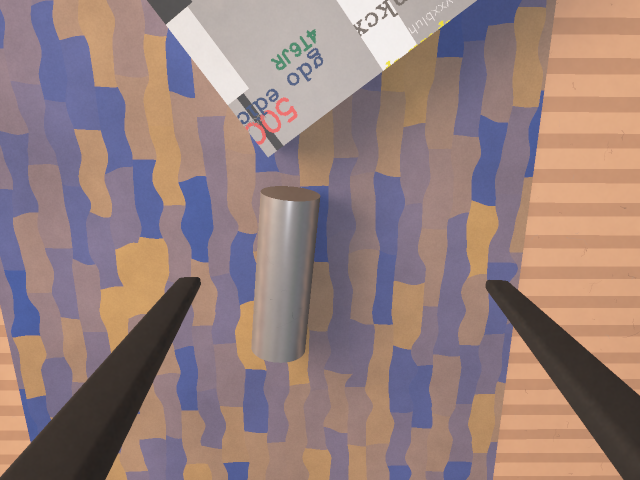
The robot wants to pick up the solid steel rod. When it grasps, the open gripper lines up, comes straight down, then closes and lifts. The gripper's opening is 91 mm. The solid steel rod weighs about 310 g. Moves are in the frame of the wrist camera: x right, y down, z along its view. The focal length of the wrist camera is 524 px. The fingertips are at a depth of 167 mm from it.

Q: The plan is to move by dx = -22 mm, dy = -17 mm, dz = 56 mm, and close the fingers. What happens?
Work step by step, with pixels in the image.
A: Open fingertips: [178, 231] and [391, 233]
Their height above the table: 21 mm
Way in: clear.
The fingers overlap it by 5 mm from their tips.
They meet a corner or a slope.
That's too steep for friction to hold.
Answer: It slips out of the fingers as they lift.

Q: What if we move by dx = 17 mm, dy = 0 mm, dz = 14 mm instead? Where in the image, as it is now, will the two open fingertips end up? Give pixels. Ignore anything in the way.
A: [260, 277] and [523, 280]

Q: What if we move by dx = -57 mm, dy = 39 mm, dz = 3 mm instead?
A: [25, 402] and [306, 404]

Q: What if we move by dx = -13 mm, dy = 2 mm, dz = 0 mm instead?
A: [158, 286] and [444, 289]

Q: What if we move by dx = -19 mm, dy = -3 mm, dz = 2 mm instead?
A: [144, 271] and [425, 273]
